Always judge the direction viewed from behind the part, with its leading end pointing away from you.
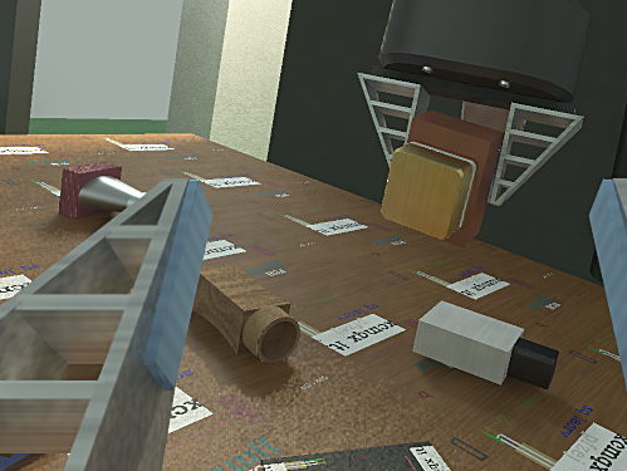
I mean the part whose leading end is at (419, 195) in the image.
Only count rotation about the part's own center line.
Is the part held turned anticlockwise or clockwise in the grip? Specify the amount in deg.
Anticlockwise, 4 deg
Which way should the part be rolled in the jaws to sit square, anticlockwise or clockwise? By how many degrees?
Clockwise, 4 deg
